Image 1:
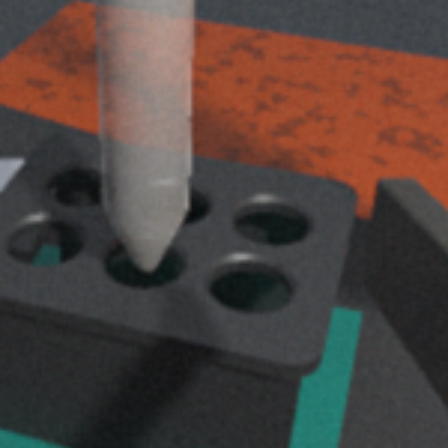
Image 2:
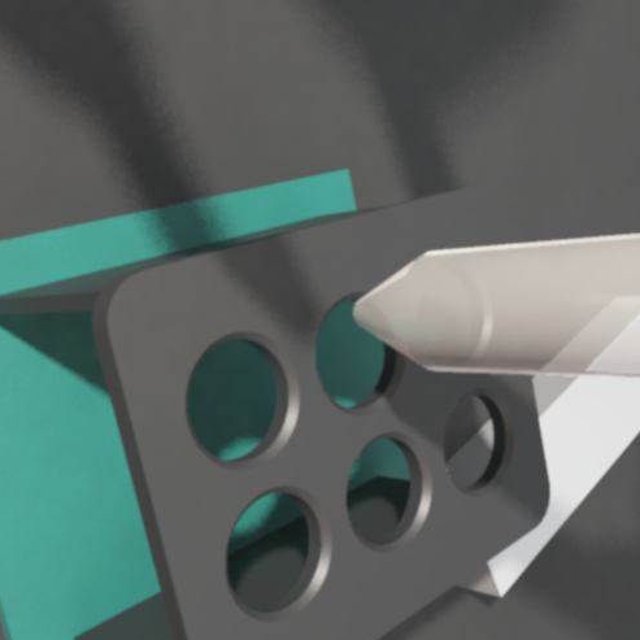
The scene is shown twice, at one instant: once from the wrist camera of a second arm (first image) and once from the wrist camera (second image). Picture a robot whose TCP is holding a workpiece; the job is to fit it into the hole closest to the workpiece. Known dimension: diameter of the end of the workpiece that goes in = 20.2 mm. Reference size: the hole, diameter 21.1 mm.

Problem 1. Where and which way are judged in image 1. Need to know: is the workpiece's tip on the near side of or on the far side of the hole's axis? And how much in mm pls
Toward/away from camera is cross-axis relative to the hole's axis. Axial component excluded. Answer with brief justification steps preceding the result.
Image 1: tip at [146, 263], hole at [143, 259]
Image 2: tip at [363, 312], hole at [362, 353]
Let g be the gap along the axis, d the offset away from image 1's camera, and s the offset to the right in image 1
s ≈ 0.7 mm
In image 1 it looks -1.0 mm out along the axis: 0.78 g + 0.63 d = -1.0
In image 2 it looks -7.5 mm across the axis (down is positive): 0.83 d + 0.56 s = -7.5
Solving: g = 6.4 mm, d = -9.5 mm
Answer: Near side, 9.5 mm
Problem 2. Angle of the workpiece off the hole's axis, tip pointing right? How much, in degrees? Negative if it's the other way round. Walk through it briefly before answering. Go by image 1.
Tip at [146, 263]
50 mm back along its center line: [144, 84]
If it were straight, that would be at [149, 85]
The difference has a component of 5.2 px left
At about 4.6 px/mm, that's 5.2 / 4.6 = 1.1 mm
Its rear end leans asin(1.1 / 50) = 1° that way, so its tip points right
Answer: 1
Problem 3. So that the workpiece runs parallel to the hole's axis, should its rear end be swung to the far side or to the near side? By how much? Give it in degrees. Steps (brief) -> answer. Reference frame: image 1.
If it were straight, the workpiece would be seen about 51° from end-on
It's seen about 52° from end-on
Its rear end leans 52 - 51 = 1° to the far side, so its tip points to the near side
Answer: Near side, 1°
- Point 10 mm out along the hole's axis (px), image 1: [144, 229]
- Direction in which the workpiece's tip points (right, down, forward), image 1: [0.05, 0.80, 0.59]
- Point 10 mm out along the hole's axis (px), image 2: [399, 354]
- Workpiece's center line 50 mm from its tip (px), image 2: [605, 307]
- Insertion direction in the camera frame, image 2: [-0.70, 0.00, 0.72]
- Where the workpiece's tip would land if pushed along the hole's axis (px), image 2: [339, 313]
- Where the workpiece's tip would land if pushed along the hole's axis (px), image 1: [146, 283]
